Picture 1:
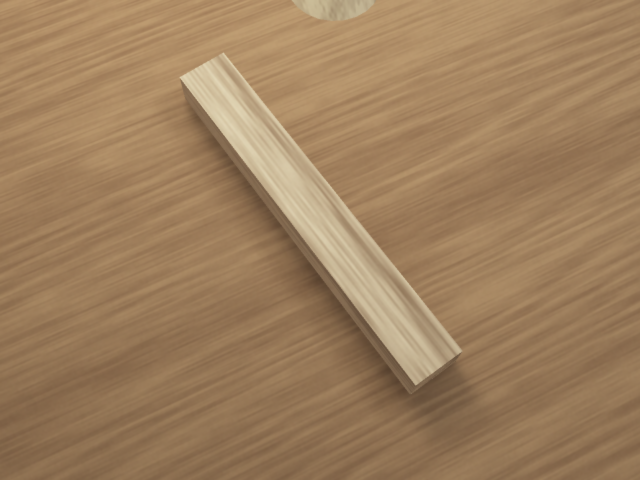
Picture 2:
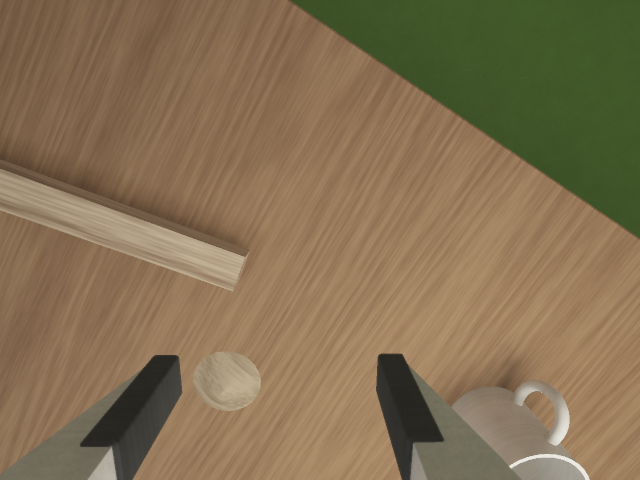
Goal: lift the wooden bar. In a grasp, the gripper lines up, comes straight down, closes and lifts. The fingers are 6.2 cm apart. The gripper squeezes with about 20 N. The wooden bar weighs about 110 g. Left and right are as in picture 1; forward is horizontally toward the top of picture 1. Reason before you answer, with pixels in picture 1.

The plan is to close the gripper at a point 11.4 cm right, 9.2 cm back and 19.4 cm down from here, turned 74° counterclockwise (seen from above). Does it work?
Open fingertips: [250, 226] and [328, 168]
Their height above the table: 0.7 cm
Way in: clear.
The fingers overlap it by 1.7 cm from their tips.
Width at the pads: 3.3 cm
Once gripped, the pads press on it head-on.
Weight: about 110 g
Center of mass: [310, 212], 1.8 cm horizontally from the middle of where it's gripped
The pads can hold that.
Answer: Yes
